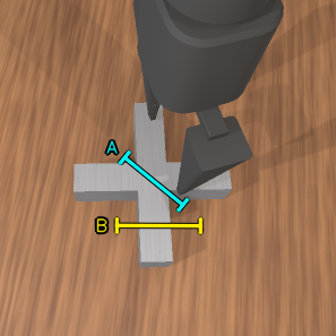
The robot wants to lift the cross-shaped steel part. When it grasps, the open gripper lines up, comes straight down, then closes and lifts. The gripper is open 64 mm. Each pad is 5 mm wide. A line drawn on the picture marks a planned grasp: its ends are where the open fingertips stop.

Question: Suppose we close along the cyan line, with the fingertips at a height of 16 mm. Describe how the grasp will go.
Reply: It's held firmly, and lifts cleanly.
